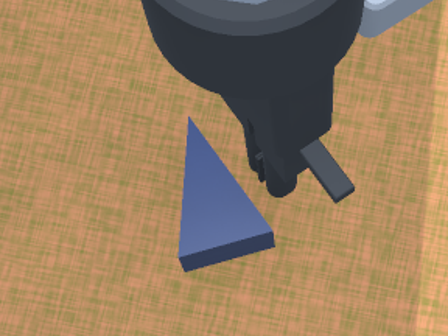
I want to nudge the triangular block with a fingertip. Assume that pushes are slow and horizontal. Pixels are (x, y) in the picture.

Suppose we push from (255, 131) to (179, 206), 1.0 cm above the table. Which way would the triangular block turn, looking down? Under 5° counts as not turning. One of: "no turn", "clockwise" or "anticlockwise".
anticlockwise
